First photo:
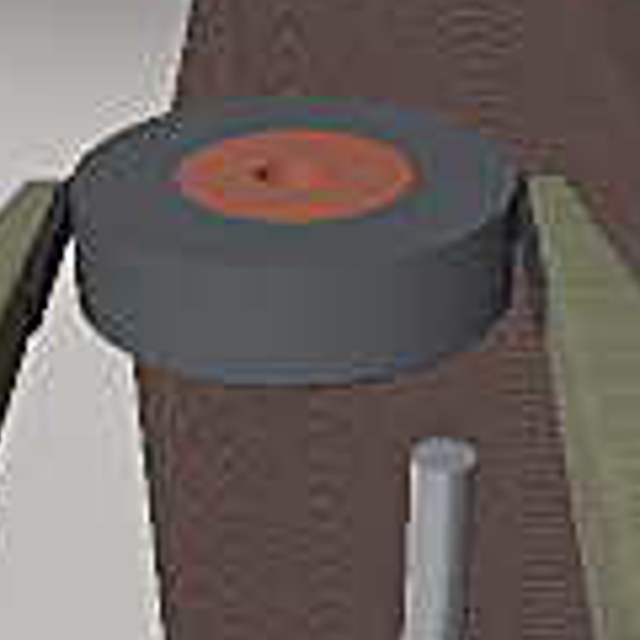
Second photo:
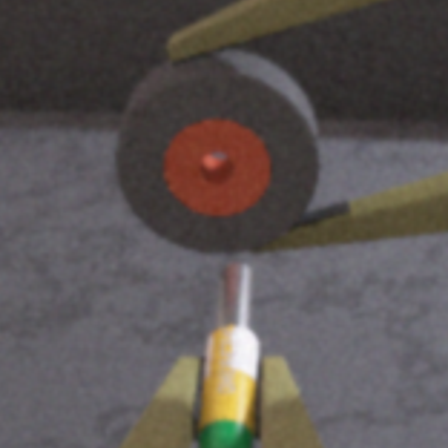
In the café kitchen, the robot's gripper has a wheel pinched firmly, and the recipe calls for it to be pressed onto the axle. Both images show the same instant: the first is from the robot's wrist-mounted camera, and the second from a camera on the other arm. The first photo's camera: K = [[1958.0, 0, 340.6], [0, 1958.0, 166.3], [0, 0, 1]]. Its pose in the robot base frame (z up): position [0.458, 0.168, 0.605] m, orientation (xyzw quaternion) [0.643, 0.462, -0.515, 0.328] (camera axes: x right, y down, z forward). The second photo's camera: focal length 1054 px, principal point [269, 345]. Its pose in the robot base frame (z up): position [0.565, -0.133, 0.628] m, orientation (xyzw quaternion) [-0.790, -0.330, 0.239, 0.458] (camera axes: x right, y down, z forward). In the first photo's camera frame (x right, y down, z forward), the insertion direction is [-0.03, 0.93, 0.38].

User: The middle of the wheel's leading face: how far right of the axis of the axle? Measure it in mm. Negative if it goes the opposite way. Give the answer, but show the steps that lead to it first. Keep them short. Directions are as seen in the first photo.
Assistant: Leading end at [296, 287], axle at [444, 455]
Gap along the axis ≈ 18.2 mm
Pushed straight on, it lands at [292, 452]
Its miss has a component of 151.5 px left
Scale that way ≈ 10.05 px/mm
Offset = 151.5 / 10.05 = 15.1 mm
Answer: -15.1
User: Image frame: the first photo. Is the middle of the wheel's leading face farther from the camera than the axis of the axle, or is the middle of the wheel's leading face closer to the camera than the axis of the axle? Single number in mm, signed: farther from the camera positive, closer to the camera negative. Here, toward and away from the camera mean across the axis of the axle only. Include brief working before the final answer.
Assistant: The first photo: leading end at [296, 287], axle at [444, 455]
The second photo: leading end at [217, 169], axle at [236, 276]
Let g be the gap along the axis, d the offset away from the first photo's camera, and s the offset to the right in the first photo
s ≈ -15.1 mm
In the first photo it looks 15.1 mm out along the axis: 0.86 g + 0.51 d + 0.02 s = 15.1
In the second photo it looks -5.4 mm across the axis (right is positive): -0.92 d + 0.39 s = -5.4
Solving: g = 18.2 mm, d = -0.5 mm
Answer: -0.5
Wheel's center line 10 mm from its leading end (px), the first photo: [294, 191]
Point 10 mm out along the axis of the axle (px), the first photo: [449, 366]
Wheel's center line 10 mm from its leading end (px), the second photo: [219, 147]
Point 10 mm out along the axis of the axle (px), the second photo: [238, 251]
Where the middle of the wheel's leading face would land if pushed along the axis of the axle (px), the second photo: [212, 211]
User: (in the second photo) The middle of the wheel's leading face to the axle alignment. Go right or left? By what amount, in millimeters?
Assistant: 5.7 mm right
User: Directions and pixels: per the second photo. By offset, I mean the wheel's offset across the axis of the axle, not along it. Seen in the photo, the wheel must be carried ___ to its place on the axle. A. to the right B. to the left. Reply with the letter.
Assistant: A
